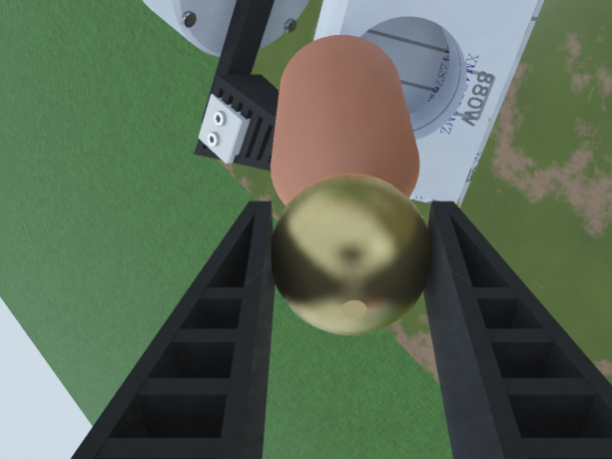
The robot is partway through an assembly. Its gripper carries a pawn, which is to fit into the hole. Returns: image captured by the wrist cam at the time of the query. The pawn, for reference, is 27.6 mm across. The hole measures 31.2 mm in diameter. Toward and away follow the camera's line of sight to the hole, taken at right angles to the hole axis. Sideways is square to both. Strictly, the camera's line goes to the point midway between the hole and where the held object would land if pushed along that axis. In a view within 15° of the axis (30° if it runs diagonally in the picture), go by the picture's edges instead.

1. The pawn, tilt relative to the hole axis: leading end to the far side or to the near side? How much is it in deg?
Near side, 5.9 degrees

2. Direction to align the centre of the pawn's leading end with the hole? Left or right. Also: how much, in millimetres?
Right, 14.6 mm

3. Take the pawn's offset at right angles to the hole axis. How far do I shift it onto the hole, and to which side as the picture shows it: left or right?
14.6 mm to the right

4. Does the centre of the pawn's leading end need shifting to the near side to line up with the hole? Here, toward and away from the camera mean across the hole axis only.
No

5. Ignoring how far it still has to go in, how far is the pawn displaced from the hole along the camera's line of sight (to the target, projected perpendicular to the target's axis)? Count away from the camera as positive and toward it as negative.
-7.6 mm

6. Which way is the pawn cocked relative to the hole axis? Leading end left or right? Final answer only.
Right
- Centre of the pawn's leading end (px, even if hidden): [340, 93]
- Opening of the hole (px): [403, 82]
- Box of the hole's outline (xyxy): [340, 16, 466, 141]
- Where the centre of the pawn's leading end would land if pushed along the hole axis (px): [336, 79]
